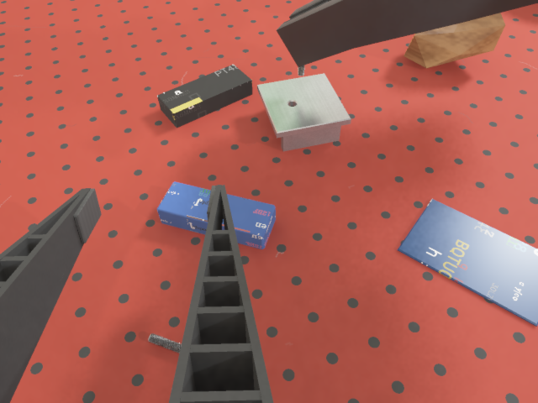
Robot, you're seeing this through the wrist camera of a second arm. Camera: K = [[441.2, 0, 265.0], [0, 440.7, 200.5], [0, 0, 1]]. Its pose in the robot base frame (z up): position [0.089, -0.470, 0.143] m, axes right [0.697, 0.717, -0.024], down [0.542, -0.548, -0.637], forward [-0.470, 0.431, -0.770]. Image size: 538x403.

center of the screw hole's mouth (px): [292, 103]
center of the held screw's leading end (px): [300, 74]
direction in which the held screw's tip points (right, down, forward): [-0.01, 0.67, 0.74]
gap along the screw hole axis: 10 mm
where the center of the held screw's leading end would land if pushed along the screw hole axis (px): [300, 92]
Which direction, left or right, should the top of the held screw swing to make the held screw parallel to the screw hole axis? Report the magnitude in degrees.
Hard to tell from this view: probably between 5.0° left and 23.0° right. I'd look again from closer, or from another side.
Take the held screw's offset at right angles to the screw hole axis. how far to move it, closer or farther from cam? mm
closer, 9 mm
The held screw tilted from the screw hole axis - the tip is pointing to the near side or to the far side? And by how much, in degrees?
Can't tell exactly from this view: probably between 8.0° to the near side and 36.0° to the far side. I'd look again from closer, or from another side.
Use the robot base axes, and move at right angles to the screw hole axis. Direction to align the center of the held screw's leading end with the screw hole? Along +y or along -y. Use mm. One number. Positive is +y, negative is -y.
-9
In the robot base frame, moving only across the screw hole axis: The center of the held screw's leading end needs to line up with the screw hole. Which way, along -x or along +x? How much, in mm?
+x, 3 mm
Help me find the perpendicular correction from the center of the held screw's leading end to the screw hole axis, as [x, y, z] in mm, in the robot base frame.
[3.2, -8.6, 0.0]
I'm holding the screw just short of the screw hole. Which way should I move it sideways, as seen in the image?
Left.
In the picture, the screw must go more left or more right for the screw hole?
More left
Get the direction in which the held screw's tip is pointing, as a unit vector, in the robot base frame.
[0.01, -0.05, -1.00]
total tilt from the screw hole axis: 3.0°
